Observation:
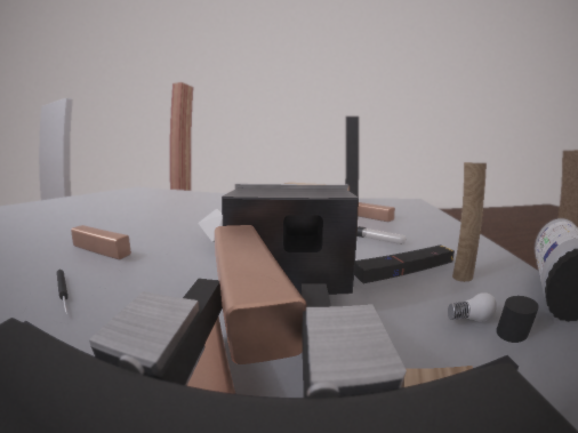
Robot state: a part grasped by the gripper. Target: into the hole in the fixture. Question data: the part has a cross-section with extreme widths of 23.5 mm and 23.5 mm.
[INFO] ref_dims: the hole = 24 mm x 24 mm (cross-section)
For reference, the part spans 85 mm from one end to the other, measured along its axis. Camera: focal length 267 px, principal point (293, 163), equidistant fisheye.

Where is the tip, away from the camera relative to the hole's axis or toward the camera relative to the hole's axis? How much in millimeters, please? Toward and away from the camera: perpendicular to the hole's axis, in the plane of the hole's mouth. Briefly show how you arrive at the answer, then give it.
Tip at (235, 244), hole at (303, 234)
Gap along the axis ≈ 12.9 mm
Pushed straight in, it lands at (239, 238)
Its miss has a component of 22.9 px away from the camera
Scale that way ≈ 1.53 px/mm
Offset = 22.9 / 1.53 = 15.0 mm
Answer: Away, 15.0 mm
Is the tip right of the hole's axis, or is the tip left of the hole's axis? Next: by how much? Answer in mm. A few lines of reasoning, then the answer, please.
Tip at (235, 244), hole at (303, 234)
Gap along the axis ≈ 12.9 mm
Pushed straight in, it lands at (239, 238)
Its miss has a component of 59.8 px left
Scale that way ≈ 1.63 px/mm
Offset = 59.8 / 1.63 = 36.7 mm
Answer: Left, 36.7 mm
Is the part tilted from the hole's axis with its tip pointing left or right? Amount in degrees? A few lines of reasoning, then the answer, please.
Tip at (235, 244)
50 mm back along its center line: (248, 284)
If it were straight, that would be at (208, 282)
The difference has a component of 38.5 px right
At about 2.48 px/mm, that's 38.5 / 2.48 = 15.5 mm
Its back end leans asin(15.5 / 50) = 18° that way, so its tip points left
Answer: Left, 18°
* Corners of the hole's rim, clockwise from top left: (283, 215), (323, 215), (322, 252), (283, 252)
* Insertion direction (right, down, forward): [0.01, -0.03, 1.00]
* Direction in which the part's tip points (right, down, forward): [-0.31, -0.04, 0.95]
